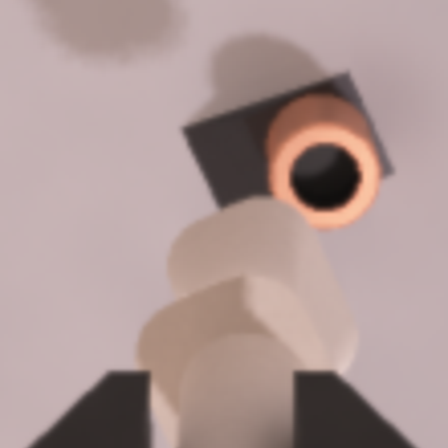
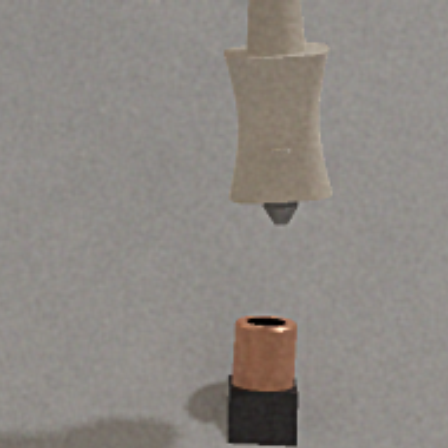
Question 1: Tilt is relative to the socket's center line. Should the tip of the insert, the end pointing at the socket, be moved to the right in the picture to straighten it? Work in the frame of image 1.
No
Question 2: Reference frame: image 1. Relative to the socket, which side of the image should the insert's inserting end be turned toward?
Left
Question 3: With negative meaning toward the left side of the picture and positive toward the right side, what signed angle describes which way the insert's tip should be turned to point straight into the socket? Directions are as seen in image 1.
-3°
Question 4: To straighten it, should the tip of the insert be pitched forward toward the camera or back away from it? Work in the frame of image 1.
The tip should be pitched forward toward the camera.
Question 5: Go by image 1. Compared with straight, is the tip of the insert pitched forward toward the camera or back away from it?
The tip is pitched back away from the camera.
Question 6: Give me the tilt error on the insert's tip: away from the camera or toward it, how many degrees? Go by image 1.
Away from the camera, 5°
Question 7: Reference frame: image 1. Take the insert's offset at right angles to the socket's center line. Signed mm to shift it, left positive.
-6.9 mm
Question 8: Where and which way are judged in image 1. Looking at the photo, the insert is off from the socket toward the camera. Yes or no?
No
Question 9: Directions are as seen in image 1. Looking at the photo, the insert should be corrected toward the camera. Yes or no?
Yes
